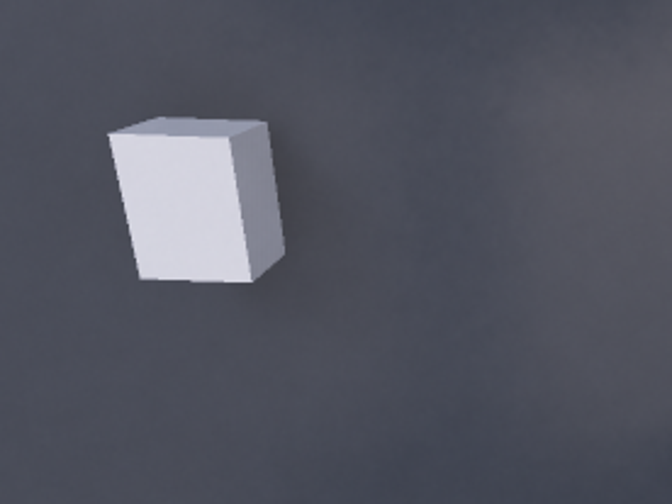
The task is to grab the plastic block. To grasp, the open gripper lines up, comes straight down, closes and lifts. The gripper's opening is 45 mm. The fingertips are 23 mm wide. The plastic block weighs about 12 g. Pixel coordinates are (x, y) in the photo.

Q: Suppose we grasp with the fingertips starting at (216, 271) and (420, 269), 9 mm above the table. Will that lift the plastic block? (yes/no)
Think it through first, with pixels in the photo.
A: Way in: a finger hits the plastic block at (168, 237).
Answer: no
